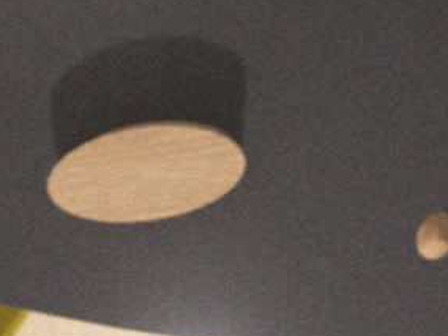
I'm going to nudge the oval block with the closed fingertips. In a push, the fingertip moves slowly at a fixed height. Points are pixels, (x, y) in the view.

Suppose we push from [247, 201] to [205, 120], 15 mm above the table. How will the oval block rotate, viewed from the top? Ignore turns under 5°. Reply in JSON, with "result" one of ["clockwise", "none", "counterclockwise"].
{"result": "counterclockwise"}
